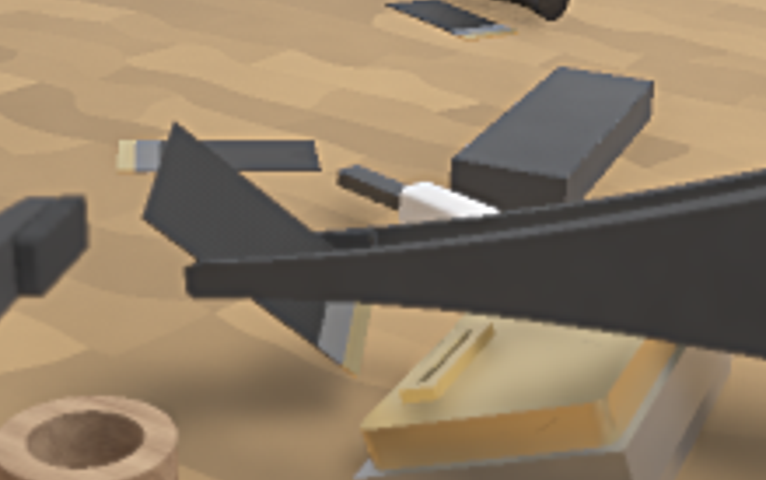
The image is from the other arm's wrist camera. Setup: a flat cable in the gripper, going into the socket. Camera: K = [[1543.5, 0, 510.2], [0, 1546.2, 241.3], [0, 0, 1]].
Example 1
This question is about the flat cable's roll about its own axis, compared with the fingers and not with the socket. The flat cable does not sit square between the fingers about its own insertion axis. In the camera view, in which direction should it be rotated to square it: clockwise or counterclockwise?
Counterclockwise

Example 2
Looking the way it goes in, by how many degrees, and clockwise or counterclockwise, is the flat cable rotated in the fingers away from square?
It's rotated 11° clockwise away from square.

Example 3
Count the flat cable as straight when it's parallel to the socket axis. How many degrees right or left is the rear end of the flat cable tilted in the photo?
29° left.

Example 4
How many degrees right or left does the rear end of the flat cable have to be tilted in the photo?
29° right.

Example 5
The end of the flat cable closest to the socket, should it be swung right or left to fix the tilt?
It should be swung left.

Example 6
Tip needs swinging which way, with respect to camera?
Toward the camera.

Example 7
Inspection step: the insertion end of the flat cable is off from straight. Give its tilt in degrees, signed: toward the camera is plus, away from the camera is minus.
-20°

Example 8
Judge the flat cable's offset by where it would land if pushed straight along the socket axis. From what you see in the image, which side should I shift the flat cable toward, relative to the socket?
The right

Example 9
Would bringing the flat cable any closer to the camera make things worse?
No
